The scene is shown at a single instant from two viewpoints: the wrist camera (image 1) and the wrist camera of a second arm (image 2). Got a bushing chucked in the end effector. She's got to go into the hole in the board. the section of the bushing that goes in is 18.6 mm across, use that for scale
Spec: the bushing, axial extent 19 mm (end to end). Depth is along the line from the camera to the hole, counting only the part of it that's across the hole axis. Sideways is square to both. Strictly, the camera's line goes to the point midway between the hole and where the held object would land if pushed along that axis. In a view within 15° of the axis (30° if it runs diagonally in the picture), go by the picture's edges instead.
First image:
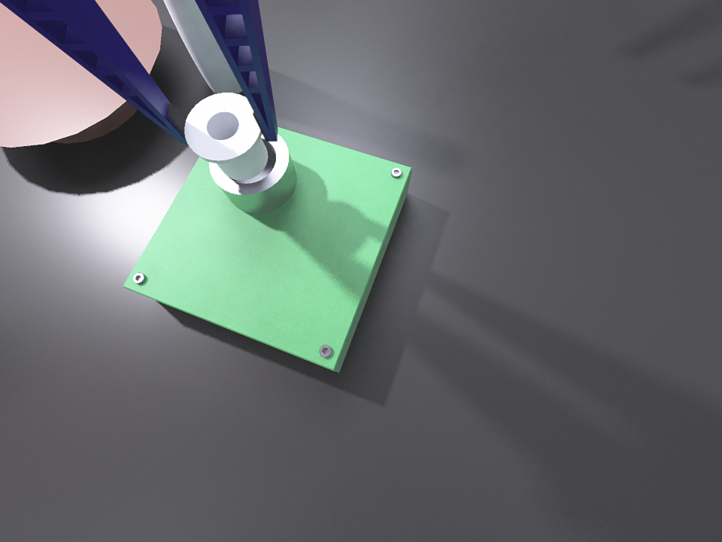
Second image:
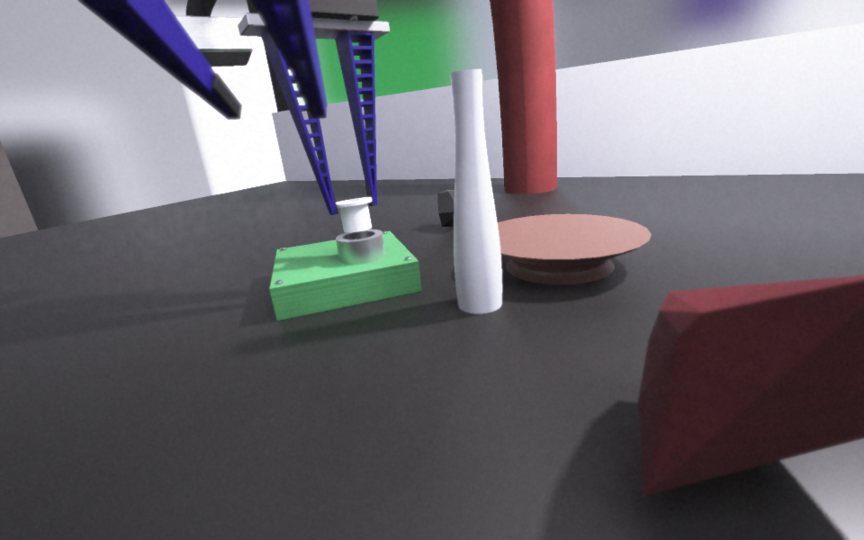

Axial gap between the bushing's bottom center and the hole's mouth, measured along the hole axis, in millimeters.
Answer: 3.7 mm
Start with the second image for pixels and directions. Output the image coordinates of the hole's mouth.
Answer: (359, 235)
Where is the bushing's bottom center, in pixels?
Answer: (357, 229)
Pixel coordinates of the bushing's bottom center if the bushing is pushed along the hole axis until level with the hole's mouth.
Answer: (358, 234)
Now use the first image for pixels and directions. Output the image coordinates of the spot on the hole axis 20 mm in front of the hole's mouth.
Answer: (229, 123)
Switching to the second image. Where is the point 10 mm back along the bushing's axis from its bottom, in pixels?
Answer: (355, 214)
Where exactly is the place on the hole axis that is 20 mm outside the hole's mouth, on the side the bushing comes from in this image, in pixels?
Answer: (354, 205)
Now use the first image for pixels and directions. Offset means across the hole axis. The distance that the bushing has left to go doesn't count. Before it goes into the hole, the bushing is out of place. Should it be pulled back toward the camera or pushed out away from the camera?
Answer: Pushed out
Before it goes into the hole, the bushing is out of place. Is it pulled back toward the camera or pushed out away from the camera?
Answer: Pulled back
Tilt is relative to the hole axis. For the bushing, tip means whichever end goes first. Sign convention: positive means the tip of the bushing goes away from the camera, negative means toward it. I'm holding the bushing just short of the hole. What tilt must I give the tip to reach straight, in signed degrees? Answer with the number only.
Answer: -3.6
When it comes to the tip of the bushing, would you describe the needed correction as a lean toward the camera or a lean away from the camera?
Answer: Toward
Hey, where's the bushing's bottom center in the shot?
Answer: (243, 157)
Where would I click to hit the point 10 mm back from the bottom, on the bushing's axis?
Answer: (233, 142)
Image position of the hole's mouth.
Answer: (249, 159)
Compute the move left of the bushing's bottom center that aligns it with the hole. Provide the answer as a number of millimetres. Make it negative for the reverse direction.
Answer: -1.6
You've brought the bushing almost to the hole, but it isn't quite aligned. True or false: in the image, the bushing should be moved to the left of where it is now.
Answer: False
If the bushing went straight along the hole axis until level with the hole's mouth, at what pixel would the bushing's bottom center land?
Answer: (246, 163)
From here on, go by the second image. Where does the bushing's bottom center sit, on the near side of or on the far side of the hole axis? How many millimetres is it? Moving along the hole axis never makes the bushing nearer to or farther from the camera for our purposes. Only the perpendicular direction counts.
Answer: far side, 2.0 mm
